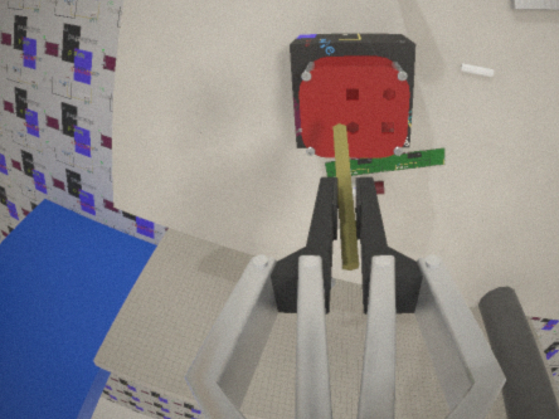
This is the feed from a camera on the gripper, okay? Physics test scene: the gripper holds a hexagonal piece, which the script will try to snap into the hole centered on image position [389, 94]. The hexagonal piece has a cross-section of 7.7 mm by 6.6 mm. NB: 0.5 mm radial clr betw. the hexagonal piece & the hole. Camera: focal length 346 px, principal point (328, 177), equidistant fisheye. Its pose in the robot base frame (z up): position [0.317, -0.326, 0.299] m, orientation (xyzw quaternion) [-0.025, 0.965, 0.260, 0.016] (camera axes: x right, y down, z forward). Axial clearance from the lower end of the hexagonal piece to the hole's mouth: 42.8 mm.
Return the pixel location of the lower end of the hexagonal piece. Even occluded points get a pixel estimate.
(339, 128)
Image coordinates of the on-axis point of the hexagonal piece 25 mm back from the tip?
(342, 164)
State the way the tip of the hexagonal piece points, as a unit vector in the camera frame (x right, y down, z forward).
[-0.04, -0.78, 0.63]
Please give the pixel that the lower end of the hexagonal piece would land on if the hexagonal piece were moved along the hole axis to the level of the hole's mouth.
(340, 103)
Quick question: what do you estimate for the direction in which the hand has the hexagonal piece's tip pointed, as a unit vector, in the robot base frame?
[0.09, -0.35, -0.93]
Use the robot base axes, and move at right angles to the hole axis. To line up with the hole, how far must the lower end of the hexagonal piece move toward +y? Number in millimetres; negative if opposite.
-8.2
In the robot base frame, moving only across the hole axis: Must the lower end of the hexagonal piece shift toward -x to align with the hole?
Yes
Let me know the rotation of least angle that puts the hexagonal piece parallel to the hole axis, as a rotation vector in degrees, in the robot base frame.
[21, 5, 0]
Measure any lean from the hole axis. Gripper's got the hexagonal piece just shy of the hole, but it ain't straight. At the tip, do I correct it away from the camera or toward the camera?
Away
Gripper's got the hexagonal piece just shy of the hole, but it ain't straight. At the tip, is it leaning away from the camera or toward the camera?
Toward
